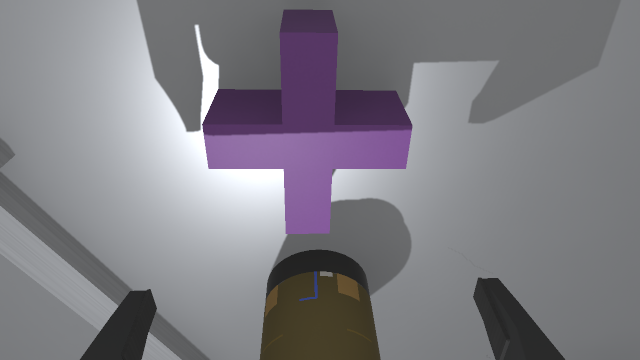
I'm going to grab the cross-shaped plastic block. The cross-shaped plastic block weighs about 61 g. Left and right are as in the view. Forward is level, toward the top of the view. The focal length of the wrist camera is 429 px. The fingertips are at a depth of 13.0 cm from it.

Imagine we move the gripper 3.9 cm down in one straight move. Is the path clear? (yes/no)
yes
